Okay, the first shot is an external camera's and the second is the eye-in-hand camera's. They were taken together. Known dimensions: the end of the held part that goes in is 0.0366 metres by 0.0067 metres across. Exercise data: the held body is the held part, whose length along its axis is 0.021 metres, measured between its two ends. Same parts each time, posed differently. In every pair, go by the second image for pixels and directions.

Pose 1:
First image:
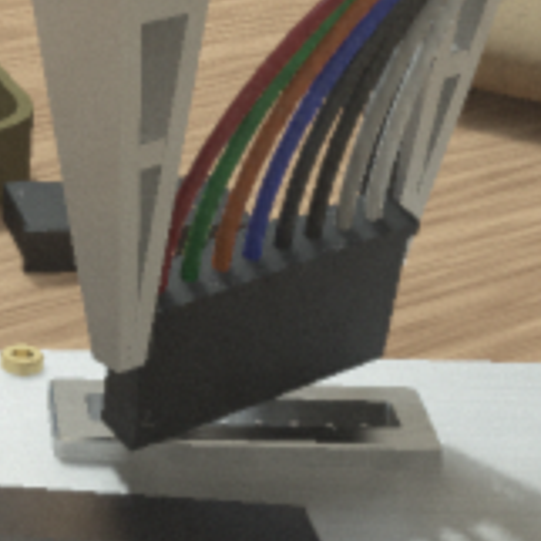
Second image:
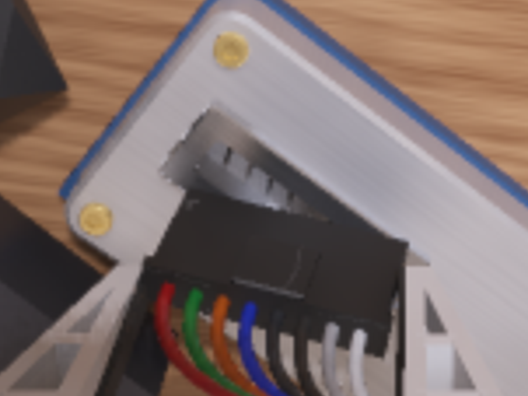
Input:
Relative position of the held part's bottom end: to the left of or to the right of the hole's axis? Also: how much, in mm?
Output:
0.1 mm right
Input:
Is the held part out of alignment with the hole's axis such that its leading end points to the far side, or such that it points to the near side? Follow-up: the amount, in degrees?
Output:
12 degrees to the near side
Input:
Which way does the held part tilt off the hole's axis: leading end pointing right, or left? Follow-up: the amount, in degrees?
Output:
7 degrees right

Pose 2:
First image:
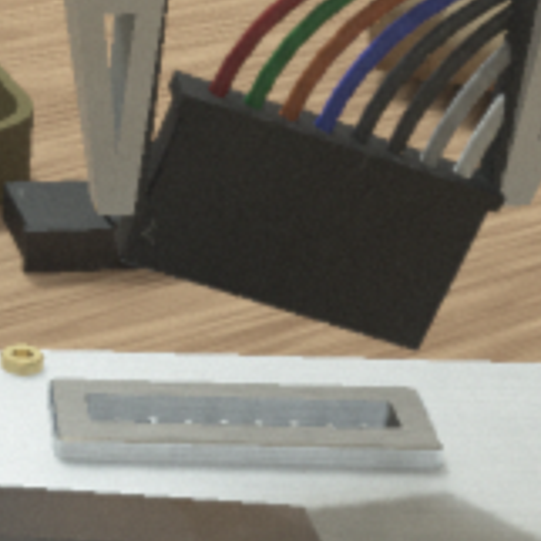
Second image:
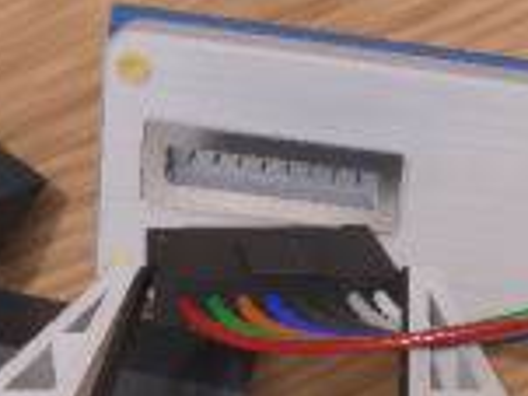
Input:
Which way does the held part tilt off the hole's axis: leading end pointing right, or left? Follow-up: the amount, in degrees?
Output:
17 degrees left

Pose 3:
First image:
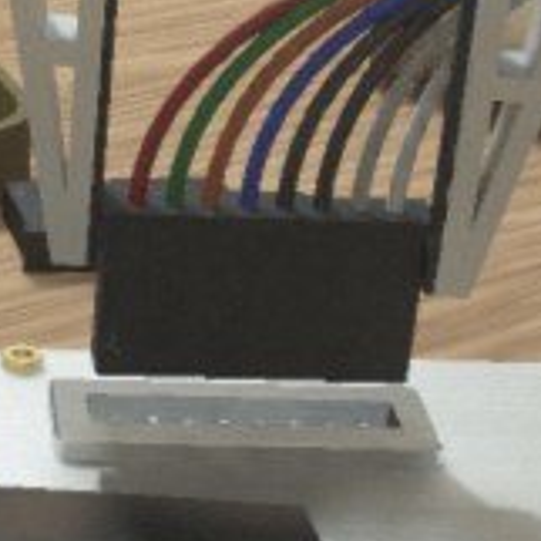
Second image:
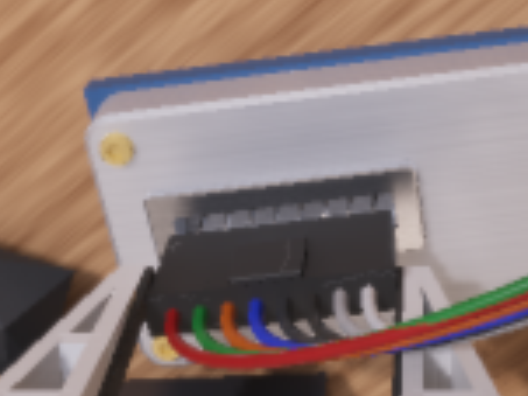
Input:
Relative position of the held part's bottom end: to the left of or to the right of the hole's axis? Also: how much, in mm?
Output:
0.0 mm
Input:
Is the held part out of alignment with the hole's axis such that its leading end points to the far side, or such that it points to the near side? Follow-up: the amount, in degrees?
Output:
0 degrees
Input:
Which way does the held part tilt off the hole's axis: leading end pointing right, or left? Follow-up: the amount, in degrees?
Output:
0 degrees
